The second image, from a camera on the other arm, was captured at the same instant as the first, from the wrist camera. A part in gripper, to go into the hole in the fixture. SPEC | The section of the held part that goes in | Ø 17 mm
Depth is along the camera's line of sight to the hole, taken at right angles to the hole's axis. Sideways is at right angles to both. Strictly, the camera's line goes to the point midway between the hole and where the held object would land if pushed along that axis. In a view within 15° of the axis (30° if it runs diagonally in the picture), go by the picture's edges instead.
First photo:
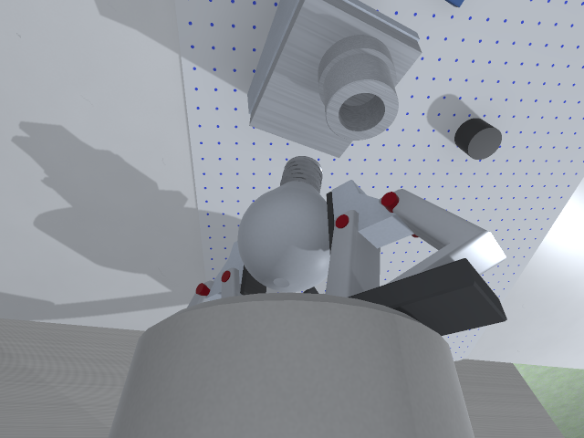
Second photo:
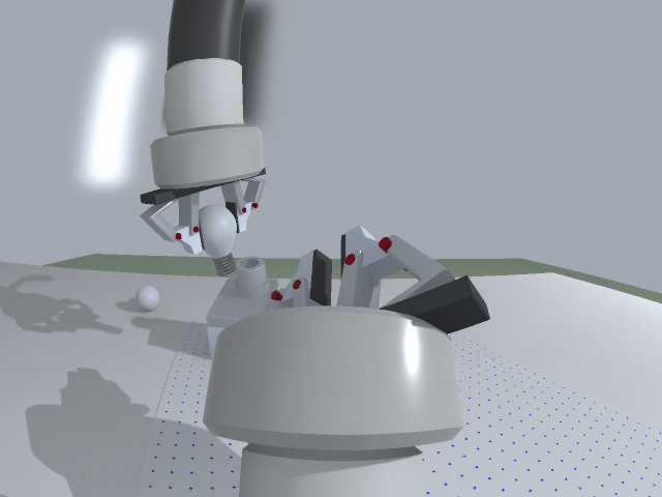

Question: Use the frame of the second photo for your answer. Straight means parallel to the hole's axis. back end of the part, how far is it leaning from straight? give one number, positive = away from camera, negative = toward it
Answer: +6.9°
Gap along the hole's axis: 8 mm
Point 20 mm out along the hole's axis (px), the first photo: [367, 148]
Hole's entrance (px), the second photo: [249, 263]
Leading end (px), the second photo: [227, 272]
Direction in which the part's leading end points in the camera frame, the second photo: [0.16, 0.92, 0.37]
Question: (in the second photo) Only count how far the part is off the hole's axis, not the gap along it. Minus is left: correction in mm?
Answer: 21 mm
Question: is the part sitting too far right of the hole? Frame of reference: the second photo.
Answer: no
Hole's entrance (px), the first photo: [361, 113]
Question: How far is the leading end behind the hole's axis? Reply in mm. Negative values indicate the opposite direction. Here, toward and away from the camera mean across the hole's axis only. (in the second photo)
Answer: -25
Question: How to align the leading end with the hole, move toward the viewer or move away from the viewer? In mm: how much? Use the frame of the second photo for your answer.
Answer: Away, 25 mm
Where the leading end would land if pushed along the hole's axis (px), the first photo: [303, 157]
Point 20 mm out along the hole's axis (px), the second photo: [247, 243]
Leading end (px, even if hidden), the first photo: [303, 170]
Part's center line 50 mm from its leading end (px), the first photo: [284, 265]
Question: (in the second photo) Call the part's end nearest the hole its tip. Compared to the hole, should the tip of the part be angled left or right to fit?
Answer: Left.
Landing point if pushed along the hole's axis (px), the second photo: [229, 280]
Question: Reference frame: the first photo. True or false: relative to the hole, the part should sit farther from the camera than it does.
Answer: False
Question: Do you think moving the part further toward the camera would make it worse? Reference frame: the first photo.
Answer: No
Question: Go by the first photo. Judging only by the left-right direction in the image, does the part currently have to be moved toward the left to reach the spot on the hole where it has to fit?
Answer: No
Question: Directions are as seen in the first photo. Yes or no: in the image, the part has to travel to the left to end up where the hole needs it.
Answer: No
